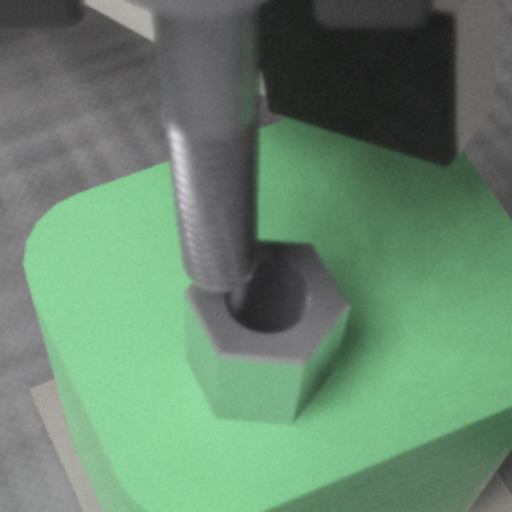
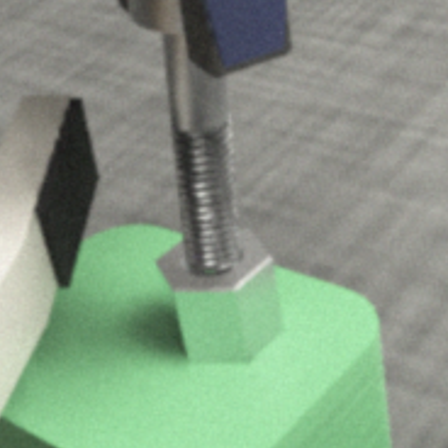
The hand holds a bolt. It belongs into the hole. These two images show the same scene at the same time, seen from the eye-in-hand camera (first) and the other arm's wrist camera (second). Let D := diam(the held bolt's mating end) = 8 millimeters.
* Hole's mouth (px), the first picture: [267, 296]
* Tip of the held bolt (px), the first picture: [219, 259]
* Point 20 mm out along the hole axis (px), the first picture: [282, 159]
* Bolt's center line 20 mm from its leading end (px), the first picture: [211, 118]
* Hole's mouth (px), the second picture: [212, 258]
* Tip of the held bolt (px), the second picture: [212, 256]
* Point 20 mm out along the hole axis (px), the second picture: [190, 138]
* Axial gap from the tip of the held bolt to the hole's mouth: 4.0 mm
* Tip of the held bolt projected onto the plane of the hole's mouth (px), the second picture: [217, 278]
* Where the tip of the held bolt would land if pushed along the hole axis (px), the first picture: [219, 283]
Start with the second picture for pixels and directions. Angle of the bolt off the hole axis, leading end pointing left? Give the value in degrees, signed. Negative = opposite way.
4
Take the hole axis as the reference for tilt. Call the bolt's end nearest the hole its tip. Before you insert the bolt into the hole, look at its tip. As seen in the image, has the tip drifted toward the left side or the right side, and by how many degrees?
The left side, 4 degrees
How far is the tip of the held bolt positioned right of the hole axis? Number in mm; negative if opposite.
0.1
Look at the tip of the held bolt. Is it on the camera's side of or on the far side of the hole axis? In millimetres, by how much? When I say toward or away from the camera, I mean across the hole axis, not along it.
5.4 mm to the camera's side
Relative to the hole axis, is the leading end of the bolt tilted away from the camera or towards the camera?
Away
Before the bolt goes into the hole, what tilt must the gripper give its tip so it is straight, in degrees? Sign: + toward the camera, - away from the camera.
+2°
